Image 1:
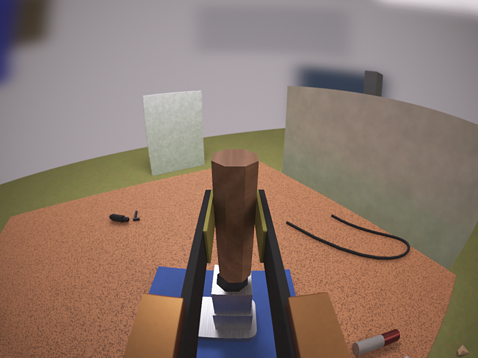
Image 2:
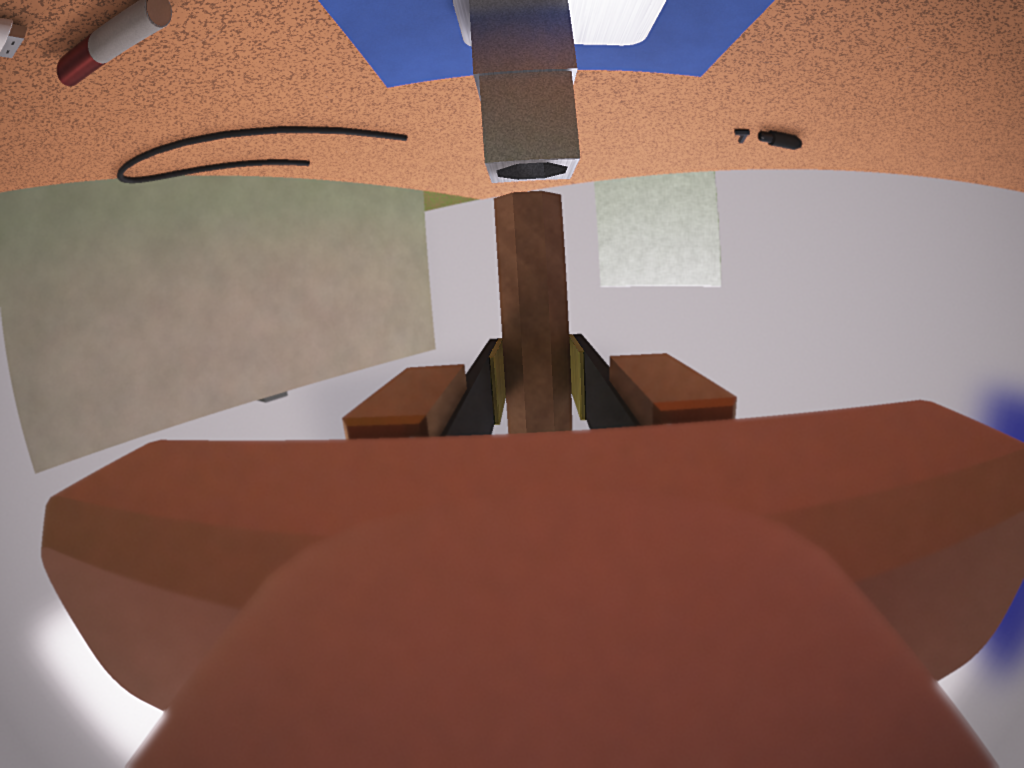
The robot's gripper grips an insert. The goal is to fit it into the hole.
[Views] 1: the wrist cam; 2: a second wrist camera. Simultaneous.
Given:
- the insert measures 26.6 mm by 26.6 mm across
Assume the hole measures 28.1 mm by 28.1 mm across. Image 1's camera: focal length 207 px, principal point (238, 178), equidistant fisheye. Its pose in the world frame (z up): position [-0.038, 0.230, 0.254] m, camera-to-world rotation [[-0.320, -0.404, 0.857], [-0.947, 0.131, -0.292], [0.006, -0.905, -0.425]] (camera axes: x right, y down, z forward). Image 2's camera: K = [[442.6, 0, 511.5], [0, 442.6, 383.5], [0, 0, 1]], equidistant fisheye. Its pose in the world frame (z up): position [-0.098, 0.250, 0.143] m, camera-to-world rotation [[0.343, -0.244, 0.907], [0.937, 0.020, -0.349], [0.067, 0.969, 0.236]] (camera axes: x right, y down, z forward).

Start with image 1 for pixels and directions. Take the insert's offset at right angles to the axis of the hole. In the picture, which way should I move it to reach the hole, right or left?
left
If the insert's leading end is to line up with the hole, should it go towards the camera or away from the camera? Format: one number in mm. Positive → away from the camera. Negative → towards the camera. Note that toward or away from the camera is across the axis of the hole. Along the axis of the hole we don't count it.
-2
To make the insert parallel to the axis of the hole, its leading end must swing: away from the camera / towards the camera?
towards
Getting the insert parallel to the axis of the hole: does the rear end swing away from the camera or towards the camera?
away
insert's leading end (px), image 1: (234, 270)
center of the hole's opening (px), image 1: (232, 279)
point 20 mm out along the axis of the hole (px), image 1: (231, 265)
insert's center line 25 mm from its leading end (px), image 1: (234, 251)
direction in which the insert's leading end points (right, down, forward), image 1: [-0.01, 0.88, 0.47]
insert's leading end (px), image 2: (527, 199)
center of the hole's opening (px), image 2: (531, 171)
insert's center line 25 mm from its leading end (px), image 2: (531, 258)
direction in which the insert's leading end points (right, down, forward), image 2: [-0.06, -0.98, -0.19]
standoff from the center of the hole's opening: 11 mm
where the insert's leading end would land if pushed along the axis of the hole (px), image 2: (525, 172)
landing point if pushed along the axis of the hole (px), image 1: (235, 277)
